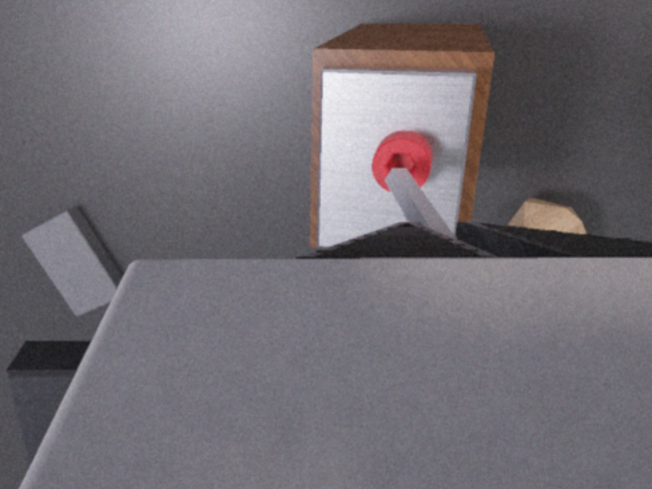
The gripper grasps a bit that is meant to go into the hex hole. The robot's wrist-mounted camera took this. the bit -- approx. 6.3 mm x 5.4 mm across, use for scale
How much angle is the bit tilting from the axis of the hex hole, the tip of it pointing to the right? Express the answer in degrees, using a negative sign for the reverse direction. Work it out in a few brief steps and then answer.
Tip at (397, 179)
20 mm back along its center line: (417, 210)
If it were straight, that would be at (389, 210)
The difference has a component of 27.5 px to the right
At about 5.17 px/mm, that's 27.5 / 5.17 = 5.3 mm
Its tail end leans asin(5.3 / 20) = 15° that way, so its tip points to the left
Final answer: -15
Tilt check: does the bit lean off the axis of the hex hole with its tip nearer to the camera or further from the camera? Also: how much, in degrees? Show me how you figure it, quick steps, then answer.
Tip at (397, 179)
20 mm back along its center line: (417, 210)
If it were straight, that would be at (389, 210)
The difference has a component of 4.9 px nearer to the camera
At about 4.8 px/mm, that's 4.9 / 4.8 = 1.0 mm
Its tail end leans asin(1.0 / 20) = 3° that way, so its tip points further from the camera
Final answer: further, 3°
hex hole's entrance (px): (400, 167)
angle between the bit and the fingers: 0°
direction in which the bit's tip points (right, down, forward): [-0.01, -0.42, 0.91]
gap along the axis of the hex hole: 9.8 mm
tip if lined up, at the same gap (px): (397, 179)
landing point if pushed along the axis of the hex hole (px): (401, 167)
